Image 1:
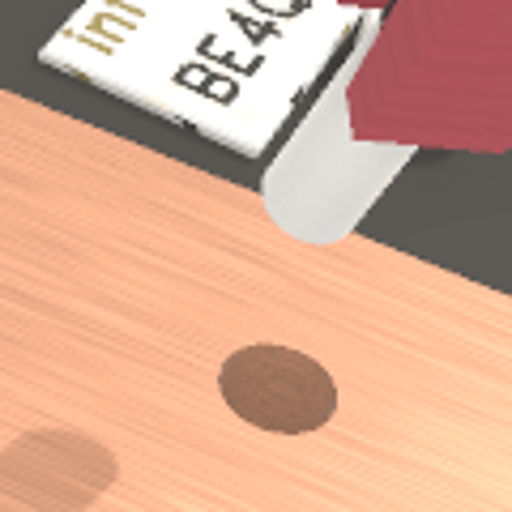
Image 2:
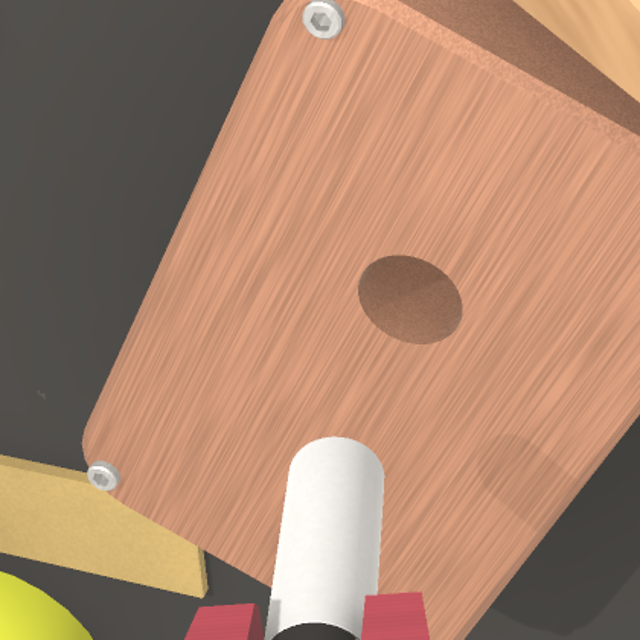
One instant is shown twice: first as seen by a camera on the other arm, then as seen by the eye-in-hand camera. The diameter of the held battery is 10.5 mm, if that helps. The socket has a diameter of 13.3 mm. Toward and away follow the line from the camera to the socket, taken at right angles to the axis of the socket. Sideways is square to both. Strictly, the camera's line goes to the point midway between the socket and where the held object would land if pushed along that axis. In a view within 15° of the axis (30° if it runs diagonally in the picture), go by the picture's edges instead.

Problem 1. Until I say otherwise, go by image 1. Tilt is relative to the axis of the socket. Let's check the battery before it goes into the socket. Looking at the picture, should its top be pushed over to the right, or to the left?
Left

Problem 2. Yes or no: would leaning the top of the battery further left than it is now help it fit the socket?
yes

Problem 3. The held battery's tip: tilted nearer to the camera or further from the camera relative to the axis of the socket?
Further

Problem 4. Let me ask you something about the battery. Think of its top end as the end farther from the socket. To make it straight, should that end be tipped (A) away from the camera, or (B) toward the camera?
A

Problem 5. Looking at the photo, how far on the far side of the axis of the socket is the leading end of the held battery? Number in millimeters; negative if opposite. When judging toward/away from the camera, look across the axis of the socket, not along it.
-1.3

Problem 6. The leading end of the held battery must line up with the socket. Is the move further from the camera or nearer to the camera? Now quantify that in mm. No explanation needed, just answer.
1.3 mm further

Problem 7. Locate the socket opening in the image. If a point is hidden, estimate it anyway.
(278, 388)

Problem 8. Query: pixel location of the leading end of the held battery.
(308, 201)

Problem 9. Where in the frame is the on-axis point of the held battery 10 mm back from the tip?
(345, 152)

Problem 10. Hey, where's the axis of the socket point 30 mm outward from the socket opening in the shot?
(340, 191)

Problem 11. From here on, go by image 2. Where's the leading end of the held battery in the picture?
(336, 474)

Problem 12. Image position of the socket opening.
(409, 300)

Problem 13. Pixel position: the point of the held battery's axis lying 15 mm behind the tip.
(328, 559)

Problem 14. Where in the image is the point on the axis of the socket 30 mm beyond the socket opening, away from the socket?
(328, 461)

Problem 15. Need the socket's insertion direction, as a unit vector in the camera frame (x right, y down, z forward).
[0.31, -0.55, 0.78]

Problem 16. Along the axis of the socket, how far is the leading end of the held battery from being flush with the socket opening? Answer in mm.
28.6 mm

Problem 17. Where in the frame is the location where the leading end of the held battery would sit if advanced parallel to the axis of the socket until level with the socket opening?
(413, 320)

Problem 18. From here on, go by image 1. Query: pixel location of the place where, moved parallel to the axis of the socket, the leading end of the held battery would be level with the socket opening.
(251, 388)

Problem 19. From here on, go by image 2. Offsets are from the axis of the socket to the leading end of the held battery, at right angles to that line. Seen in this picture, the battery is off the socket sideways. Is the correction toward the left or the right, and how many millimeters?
Toward the left, 1.5 mm

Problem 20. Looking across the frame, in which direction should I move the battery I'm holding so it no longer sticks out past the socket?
To the left.
